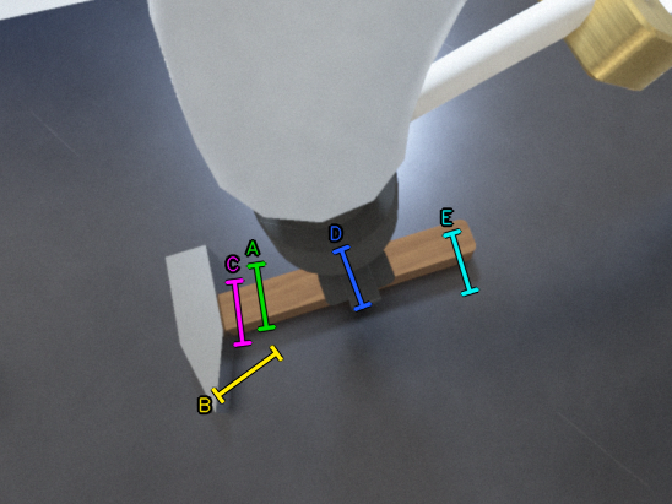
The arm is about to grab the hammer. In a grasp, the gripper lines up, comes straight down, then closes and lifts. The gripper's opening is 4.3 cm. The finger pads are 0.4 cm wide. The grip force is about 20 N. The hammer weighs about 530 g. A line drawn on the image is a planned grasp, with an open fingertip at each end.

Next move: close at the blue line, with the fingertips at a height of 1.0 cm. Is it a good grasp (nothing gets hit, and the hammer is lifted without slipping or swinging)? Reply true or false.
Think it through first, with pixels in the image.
Open fingertips: [341, 249] and [362, 306]
Way in: clear.
The fingers overlap it by 1.0 cm from their tips.
Width at the pads: 2.4 cm
Once gripped, the pads press on it head-on.
Weight: about 530 g
Center of mass: [218, 311], 9.1 cm horizontally from the middle of where it's gripped
That's more twist than the pads can resist.
Answer: false
